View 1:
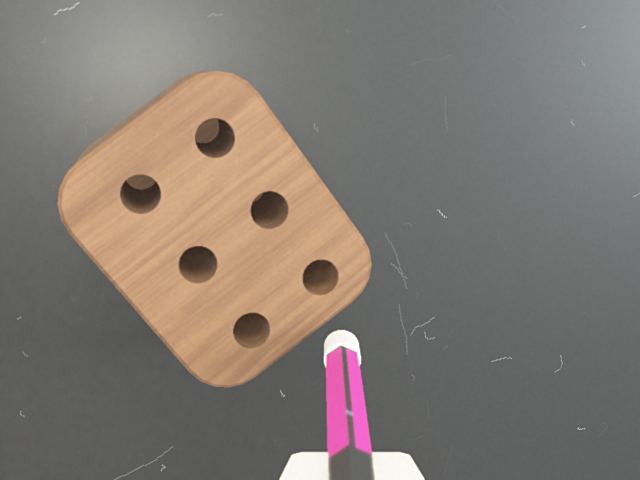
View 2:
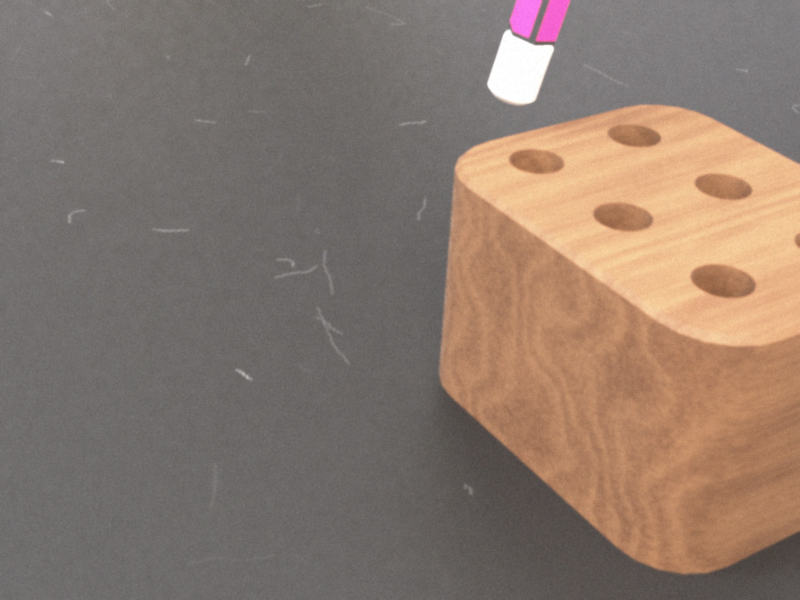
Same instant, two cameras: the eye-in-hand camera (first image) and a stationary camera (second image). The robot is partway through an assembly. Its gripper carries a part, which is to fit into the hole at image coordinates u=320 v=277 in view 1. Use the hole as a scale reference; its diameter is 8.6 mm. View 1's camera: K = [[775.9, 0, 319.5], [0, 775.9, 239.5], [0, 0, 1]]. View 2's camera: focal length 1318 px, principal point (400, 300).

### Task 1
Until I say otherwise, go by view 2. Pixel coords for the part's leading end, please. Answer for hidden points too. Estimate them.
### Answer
(510, 95)

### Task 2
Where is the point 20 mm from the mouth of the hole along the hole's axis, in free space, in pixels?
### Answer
(550, 37)

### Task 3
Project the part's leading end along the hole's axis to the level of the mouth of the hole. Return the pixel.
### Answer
(507, 117)

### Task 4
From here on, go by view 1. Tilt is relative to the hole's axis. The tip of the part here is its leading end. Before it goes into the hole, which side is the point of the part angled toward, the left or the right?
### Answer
It's angled toward the right.

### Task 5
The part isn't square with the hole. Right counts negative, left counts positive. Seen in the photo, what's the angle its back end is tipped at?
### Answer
13°

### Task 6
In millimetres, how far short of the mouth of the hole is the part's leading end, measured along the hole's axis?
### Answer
4 mm

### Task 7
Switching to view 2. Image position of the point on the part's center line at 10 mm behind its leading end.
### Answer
(529, 39)

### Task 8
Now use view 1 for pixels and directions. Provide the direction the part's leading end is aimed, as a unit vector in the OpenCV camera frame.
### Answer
[0.00, -0.20, 0.98]

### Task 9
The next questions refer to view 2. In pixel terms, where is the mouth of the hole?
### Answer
(536, 161)

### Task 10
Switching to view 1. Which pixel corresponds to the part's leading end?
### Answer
(341, 345)

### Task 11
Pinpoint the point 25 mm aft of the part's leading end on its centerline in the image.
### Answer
(344, 387)

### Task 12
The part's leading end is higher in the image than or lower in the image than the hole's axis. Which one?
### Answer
Lower

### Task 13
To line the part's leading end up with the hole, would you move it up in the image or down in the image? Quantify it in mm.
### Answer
16 mm up

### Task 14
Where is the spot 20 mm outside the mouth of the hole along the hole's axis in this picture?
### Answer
(341, 302)

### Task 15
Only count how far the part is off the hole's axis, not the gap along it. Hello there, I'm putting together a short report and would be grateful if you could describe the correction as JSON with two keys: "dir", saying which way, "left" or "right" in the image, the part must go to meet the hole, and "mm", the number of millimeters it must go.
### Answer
{"dir": "left", "mm": 4}

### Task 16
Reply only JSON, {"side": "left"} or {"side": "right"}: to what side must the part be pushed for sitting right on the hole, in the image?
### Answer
{"side": "left"}

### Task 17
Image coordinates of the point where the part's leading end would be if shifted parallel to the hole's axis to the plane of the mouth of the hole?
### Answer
(337, 340)

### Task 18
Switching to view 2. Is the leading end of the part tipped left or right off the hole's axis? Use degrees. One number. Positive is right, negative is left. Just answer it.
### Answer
-13

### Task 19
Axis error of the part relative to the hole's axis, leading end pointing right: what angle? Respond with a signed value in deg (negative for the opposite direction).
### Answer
-13
